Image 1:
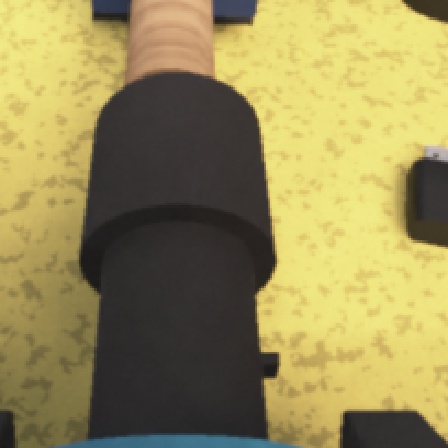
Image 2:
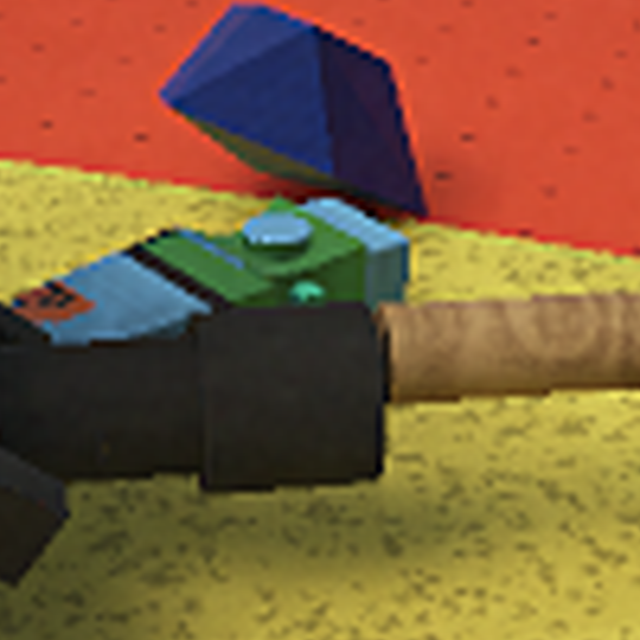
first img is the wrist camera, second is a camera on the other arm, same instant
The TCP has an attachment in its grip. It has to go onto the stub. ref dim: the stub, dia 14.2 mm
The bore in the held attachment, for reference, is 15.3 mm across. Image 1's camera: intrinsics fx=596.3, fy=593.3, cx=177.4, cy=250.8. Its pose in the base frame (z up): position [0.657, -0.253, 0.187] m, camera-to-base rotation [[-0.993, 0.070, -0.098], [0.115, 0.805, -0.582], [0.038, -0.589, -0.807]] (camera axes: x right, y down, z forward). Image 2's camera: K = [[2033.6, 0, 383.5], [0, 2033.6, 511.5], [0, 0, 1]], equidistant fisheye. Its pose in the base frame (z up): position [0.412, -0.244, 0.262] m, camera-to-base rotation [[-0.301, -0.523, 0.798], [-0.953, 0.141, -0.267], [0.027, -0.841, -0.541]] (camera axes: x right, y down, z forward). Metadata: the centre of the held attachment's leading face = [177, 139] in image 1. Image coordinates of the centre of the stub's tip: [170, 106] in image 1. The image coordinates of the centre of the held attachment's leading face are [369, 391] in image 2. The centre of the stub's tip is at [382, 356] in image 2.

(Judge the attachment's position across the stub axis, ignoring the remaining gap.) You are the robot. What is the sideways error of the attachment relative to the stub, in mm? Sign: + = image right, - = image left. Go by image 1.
+1 mm
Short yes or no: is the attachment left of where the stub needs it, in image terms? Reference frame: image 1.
No
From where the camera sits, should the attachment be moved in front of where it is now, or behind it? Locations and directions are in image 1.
in front
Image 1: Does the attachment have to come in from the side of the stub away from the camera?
Yes
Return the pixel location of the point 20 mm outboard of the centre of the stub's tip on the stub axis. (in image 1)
[169, 208]
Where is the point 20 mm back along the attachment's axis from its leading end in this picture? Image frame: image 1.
[177, 242]
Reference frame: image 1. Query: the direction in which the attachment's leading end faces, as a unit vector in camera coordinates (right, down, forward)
[0.00, -0.81, 0.59]
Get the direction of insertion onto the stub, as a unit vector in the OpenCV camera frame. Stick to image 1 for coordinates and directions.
[0.00, -0.81, 0.59]
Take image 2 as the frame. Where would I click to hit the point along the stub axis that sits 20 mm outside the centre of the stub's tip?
[239, 366]
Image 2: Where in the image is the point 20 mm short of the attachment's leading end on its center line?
[227, 401]
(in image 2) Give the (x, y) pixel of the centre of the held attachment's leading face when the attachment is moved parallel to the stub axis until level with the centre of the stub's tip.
[383, 390]
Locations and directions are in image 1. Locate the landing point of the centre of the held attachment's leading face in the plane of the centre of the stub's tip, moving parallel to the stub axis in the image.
[177, 130]
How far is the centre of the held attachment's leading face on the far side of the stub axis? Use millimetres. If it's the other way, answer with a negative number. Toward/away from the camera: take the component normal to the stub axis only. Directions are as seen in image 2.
+1
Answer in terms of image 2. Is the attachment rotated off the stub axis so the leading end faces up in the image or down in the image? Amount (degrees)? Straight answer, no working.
0°
